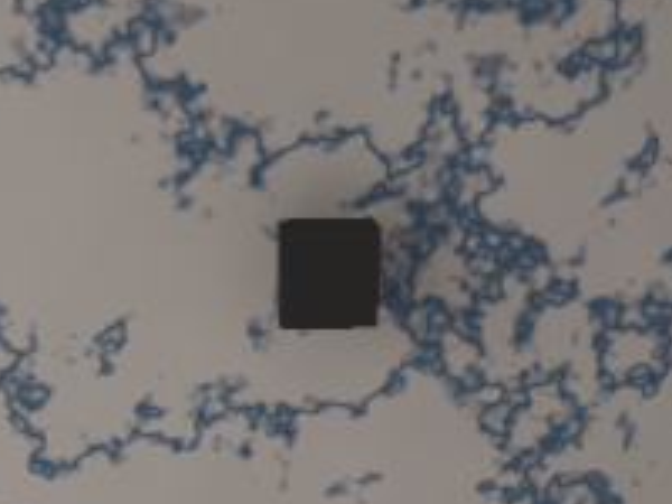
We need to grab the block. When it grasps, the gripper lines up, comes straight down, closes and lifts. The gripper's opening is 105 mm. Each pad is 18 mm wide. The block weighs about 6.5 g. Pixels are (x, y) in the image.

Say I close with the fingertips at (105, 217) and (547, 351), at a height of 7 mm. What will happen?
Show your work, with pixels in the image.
Way in: clear.
The fingers overlap it by 8 mm from their tips.
Width at the pads: 25 mm
Once gripped, the pads press on it head-on.
Weight: about 6.5 g
Center of mass: (327, 272), 3 mm horizontally from the middle of where it's gripped
The pads can hold that.
Answer: It's held firmly, and lifts cleanly.
